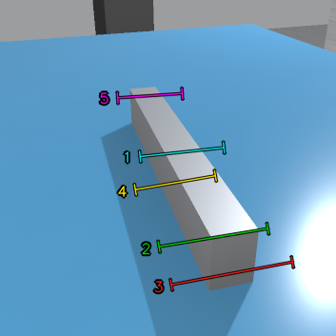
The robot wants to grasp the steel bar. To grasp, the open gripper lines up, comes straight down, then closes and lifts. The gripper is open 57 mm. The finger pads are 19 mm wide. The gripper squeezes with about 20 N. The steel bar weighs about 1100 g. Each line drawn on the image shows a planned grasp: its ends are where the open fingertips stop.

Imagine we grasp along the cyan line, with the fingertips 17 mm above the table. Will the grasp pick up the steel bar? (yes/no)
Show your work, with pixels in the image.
Open fingertips: [140, 156] and [223, 147]
Way in: clear.
The fingers overlap it by 13 mm from their tips.
Width at the pads: 22 mm
Once gripped, the pads press on it head-on.
Weight: about 1100 g
Center of mass: [174, 158], 5 mm horizontally from the middle of where it's gripped
The pads can hold that.
Answer: yes
